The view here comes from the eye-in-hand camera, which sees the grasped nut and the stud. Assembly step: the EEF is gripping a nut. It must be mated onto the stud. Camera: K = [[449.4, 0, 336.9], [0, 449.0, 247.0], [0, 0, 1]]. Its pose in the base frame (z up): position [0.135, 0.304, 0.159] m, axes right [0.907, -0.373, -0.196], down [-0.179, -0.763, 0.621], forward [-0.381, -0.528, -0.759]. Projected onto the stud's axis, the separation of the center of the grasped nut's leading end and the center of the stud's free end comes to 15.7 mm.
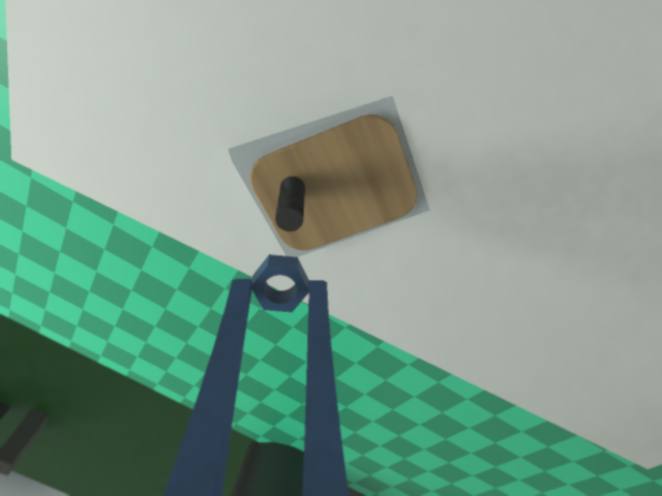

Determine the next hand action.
Swing the nut's rear end 9° away from the camera, pivoting on its leading end. Shift the nut 0.0126 m toward the camera. Then push it straight on.

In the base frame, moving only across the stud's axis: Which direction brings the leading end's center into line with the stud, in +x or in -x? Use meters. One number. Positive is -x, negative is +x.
-0.0067

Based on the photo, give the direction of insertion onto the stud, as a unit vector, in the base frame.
[-0.24, 0.00, -0.97]

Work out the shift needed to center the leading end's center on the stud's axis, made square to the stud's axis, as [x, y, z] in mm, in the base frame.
[6.7, 10.5, -1.7]

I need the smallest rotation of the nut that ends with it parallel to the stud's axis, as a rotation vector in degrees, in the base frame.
[7, -5, -2]

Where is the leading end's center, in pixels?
(281, 276)

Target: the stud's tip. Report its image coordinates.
(289, 220)

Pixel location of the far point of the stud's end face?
(287, 232)

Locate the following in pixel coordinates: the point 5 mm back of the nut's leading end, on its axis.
(280, 284)

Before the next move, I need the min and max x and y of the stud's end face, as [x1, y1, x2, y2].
[275, 208, 303, 232]

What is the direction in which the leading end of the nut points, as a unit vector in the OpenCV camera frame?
[-0.07, -0.42, 0.91]

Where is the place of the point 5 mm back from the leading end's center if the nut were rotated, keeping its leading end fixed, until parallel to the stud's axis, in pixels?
(280, 286)

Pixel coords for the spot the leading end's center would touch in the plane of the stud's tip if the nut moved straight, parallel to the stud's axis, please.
(284, 250)
